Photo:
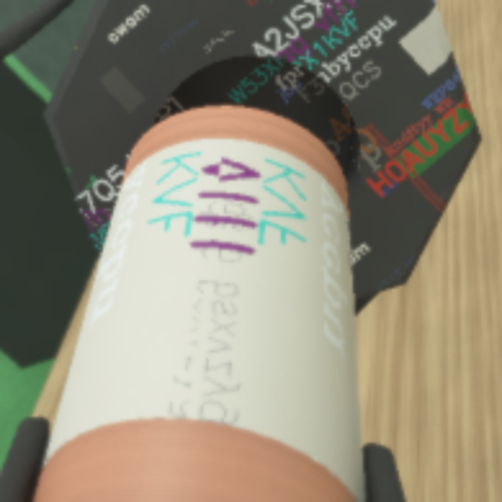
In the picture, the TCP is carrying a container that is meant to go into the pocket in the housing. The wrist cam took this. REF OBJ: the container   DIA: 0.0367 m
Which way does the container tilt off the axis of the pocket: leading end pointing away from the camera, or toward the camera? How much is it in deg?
21° toward
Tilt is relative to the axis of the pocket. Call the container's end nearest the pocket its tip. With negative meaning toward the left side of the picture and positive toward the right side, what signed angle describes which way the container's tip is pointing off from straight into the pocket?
+6°
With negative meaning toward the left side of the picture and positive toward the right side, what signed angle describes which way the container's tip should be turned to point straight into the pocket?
-6°
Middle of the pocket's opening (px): [254, 159]
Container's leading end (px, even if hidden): [235, 182]
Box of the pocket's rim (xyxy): [148, 55, 361, 261]
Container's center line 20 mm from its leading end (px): [224, 291]
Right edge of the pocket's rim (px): [361, 157]
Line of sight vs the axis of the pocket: 25°
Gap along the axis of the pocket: 8.2 mm
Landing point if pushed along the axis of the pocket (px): [235, 161]
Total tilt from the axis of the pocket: 21°
